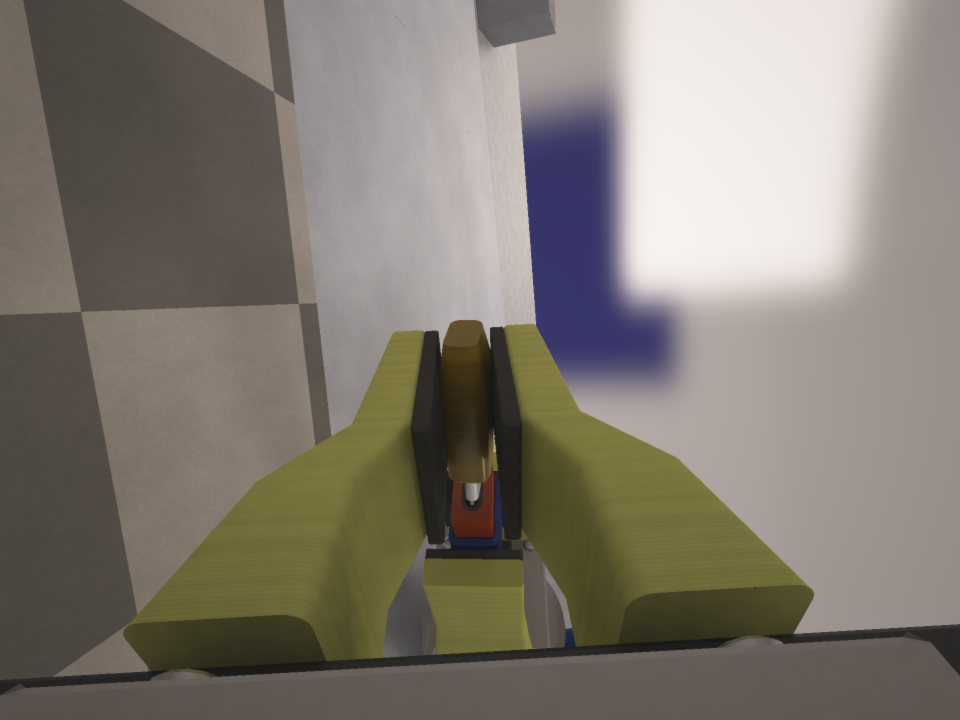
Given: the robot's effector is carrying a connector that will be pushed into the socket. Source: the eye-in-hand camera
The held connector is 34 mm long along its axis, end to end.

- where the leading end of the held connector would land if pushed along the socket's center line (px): (477, 509)

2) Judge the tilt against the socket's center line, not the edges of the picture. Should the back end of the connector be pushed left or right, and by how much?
Left, 3°

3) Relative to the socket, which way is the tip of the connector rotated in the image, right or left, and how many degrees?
Left, 3 degrees
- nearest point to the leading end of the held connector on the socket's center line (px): (468, 465)

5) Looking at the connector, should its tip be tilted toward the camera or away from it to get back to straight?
away

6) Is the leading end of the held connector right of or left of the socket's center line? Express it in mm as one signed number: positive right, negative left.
0.5
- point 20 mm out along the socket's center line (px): (464, 435)
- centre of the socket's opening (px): (472, 489)

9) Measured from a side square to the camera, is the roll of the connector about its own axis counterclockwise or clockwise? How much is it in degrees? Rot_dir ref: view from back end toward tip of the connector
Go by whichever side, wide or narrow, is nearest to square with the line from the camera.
clockwise, 10°
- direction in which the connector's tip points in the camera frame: [0.05, 0.86, 0.51]
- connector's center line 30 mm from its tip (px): (465, 354)

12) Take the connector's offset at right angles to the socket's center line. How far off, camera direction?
4.9 mm too close to the camera.

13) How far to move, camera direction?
4.9 mm away from the camera.
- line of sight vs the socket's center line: 30°

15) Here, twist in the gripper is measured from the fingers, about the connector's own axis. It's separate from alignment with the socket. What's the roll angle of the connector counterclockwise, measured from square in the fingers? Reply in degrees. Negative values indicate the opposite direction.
-9
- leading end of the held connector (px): (474, 485)
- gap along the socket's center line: 9.6 mm

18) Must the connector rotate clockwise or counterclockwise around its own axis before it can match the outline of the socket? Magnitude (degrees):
counterclockwise, 4°

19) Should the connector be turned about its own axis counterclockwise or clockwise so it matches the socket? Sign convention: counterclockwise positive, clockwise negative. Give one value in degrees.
4
